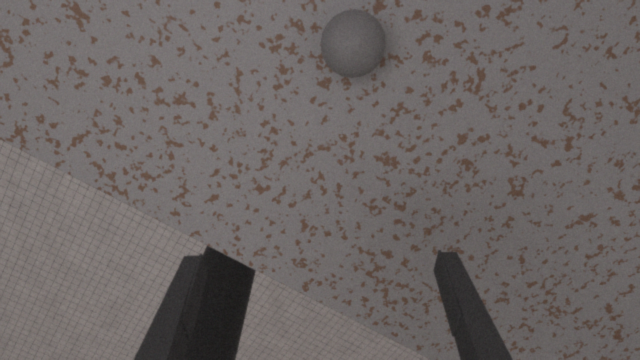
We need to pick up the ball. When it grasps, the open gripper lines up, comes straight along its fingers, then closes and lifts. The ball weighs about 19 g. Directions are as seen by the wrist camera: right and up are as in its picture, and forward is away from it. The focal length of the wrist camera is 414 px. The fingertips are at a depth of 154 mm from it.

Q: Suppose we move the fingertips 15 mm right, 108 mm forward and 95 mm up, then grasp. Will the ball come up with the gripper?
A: No

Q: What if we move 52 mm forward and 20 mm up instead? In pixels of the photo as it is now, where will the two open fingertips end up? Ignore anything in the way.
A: (234, 202) and (406, 200)

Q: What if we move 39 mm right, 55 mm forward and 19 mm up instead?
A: (312, 204) and (482, 202)

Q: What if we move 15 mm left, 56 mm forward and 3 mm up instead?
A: (205, 236) and (375, 233)

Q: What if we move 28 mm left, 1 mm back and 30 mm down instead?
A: (129, 344) and (360, 340)

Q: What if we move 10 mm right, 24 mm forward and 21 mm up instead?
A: (243, 203) and (443, 200)

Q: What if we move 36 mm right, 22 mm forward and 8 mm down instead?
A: (303, 271) and (505, 268)
